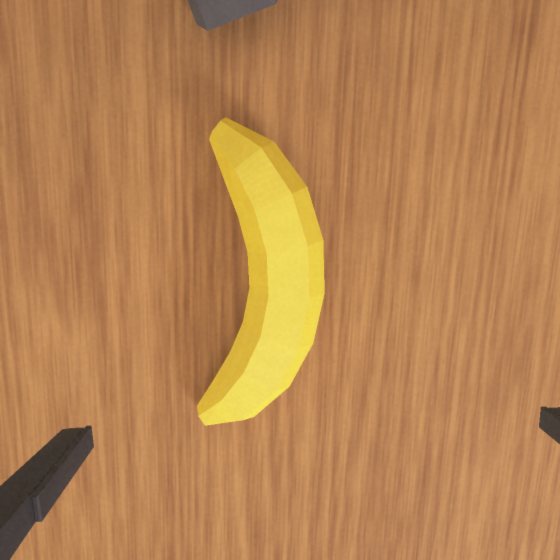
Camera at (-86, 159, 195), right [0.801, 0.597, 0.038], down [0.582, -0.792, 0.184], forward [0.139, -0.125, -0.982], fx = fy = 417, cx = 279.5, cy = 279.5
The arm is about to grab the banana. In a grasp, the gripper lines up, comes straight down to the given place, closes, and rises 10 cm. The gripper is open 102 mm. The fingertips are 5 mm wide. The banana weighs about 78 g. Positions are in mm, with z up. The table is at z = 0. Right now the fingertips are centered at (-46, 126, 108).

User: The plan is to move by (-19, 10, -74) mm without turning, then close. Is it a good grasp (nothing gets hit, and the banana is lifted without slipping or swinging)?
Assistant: No
